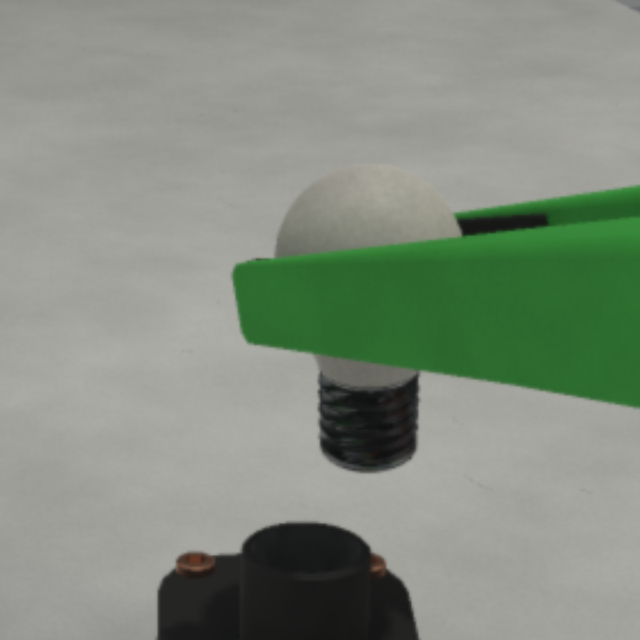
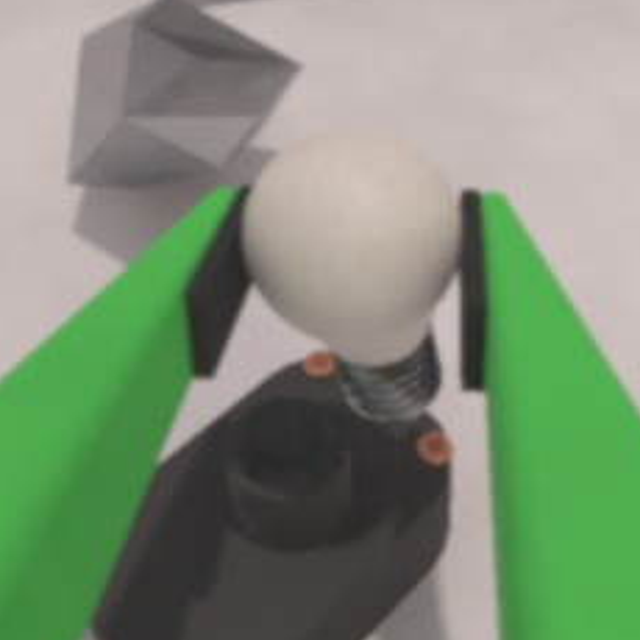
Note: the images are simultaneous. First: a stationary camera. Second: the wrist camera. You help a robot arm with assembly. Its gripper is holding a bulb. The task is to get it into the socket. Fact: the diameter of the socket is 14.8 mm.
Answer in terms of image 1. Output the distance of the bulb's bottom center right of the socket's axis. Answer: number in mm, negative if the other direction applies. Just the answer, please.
7.9
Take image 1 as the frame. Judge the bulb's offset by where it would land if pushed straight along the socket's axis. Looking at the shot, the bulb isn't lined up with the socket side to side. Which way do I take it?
Left
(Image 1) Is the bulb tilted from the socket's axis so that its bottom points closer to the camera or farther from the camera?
farther
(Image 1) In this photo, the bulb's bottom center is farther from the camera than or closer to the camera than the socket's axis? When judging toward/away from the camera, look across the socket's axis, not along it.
farther
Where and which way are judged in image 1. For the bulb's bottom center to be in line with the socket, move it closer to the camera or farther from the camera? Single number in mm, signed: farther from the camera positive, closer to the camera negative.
-13.7
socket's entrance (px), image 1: (306, 548)
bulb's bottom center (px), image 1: (368, 448)
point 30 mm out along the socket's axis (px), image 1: (313, 341)
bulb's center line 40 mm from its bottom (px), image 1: (369, 188)
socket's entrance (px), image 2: (285, 443)
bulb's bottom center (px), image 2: (393, 381)
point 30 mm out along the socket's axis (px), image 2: (261, 294)
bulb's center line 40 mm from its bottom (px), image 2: (333, 169)
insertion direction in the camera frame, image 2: [0.08, 0.77, 0.63]
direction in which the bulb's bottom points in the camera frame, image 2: [0.22, 0.70, 0.67]
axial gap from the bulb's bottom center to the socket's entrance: 9.2 mm
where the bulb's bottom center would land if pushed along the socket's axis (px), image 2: (394, 423)
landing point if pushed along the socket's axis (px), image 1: (365, 508)
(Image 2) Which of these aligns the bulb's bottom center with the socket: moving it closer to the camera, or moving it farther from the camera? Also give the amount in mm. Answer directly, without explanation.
closer, 1.8 mm
